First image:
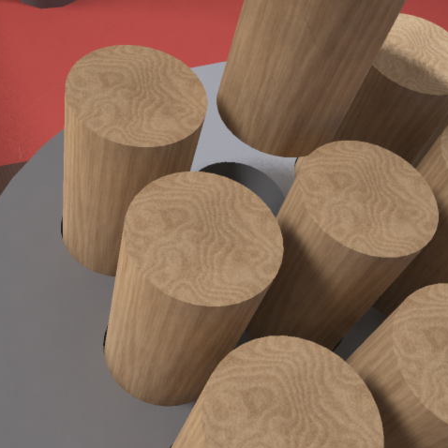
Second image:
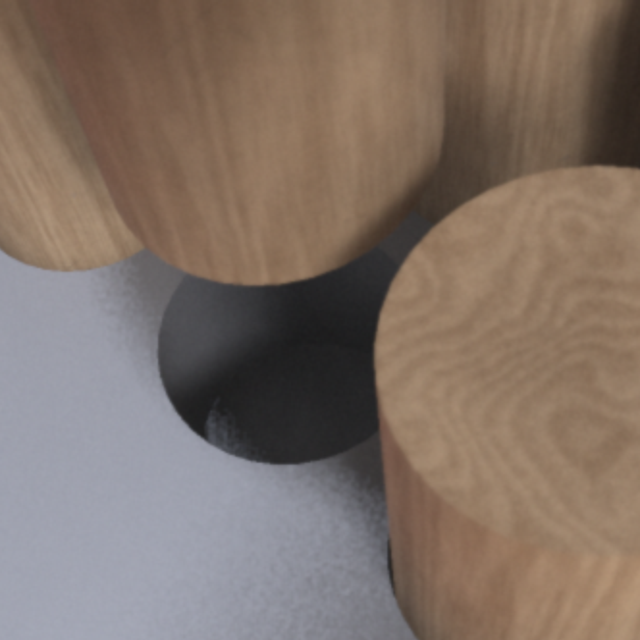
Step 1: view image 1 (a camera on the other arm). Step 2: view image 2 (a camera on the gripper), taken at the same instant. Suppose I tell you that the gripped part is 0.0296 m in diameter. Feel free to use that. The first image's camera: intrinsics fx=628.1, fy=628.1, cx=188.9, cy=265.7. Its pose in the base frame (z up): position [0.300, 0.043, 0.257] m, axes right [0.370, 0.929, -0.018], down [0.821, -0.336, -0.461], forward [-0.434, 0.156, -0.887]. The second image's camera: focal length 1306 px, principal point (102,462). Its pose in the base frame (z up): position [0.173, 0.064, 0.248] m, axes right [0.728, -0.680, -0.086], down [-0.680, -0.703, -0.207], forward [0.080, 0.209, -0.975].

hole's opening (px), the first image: (237,202)
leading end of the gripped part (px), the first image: (277,110)
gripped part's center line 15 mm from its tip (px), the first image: (297,60)
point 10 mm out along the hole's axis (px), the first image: (245,180)
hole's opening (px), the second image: (288,339)
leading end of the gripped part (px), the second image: (268,134)
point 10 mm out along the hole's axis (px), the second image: (279,299)
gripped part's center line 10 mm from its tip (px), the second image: (254,62)
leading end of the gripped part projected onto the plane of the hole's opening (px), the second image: (306,332)
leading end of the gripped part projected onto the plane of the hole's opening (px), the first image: (237,208)
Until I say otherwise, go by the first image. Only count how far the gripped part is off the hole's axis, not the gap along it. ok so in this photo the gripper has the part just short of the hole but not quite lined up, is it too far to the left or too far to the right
too far to the right
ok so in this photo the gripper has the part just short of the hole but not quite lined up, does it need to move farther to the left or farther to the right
farther to the left
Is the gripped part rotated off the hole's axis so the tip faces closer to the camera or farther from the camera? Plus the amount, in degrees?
0 deg
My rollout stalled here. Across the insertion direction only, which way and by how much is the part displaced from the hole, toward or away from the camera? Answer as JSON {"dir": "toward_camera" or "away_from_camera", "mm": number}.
{"dir": "toward_camera", "mm": 2.1}
